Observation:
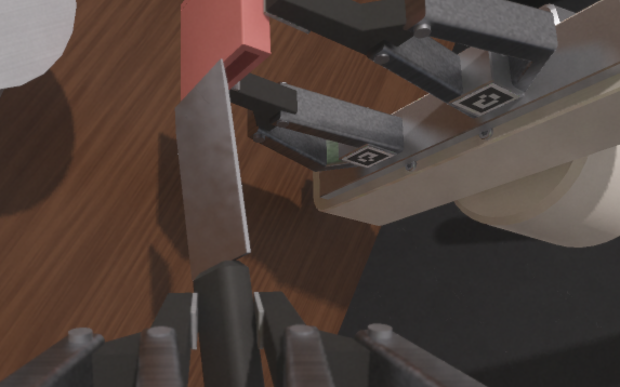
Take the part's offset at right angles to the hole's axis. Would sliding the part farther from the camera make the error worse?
No

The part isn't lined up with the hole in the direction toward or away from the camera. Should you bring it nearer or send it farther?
Farther

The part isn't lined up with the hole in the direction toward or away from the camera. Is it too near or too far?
Too near

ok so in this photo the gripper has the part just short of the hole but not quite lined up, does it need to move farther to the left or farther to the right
farther to the right

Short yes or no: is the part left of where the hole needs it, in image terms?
Yes

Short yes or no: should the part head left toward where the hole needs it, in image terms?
No

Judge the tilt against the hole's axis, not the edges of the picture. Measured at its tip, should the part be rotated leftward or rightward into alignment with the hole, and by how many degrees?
Rightward, 6°

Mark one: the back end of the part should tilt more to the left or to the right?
left

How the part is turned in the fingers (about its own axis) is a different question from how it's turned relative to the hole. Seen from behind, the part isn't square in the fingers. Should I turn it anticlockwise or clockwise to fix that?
anticlockwise

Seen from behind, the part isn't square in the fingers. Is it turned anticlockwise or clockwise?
clockwise

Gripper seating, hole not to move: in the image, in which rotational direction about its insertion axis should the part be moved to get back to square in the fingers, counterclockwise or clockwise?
Counterclockwise
